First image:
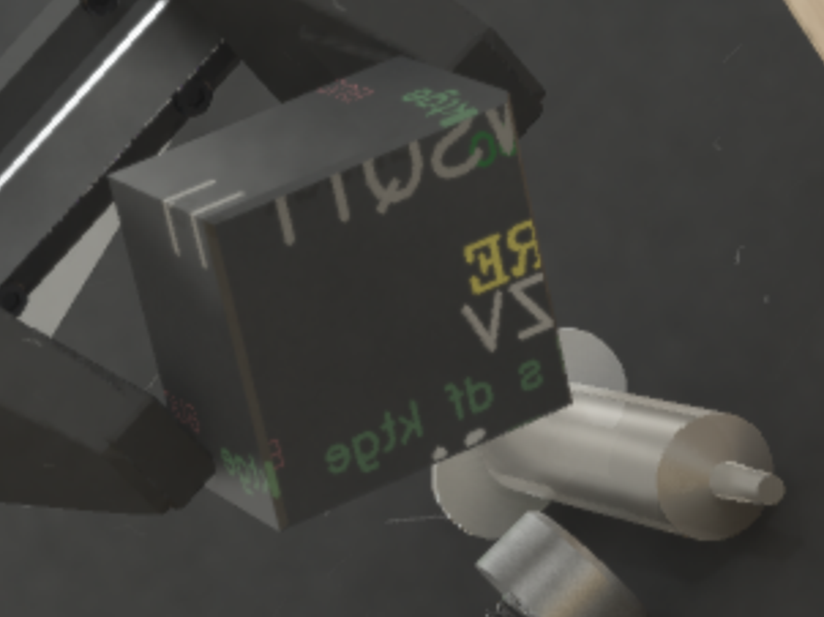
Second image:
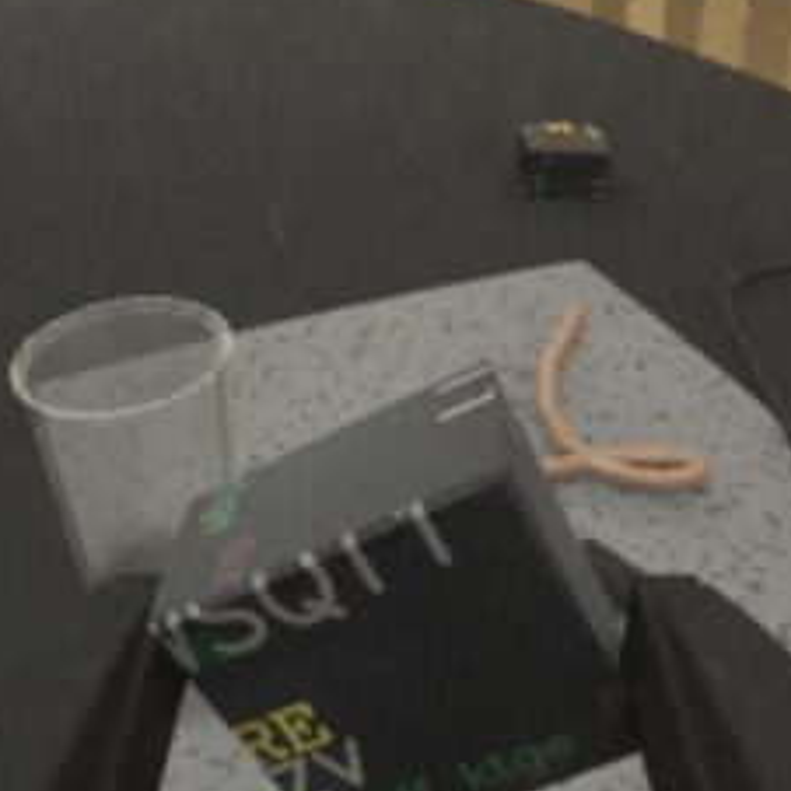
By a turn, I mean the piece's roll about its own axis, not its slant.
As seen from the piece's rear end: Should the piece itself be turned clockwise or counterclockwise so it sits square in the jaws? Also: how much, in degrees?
clockwise, 27 degrees
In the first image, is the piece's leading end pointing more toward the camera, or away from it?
toward
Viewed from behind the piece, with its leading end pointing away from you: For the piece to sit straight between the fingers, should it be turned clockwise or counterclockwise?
clockwise
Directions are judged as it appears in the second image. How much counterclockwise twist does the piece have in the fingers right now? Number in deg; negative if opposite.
27
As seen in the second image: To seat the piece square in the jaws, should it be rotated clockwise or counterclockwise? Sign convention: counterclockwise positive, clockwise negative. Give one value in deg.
-27
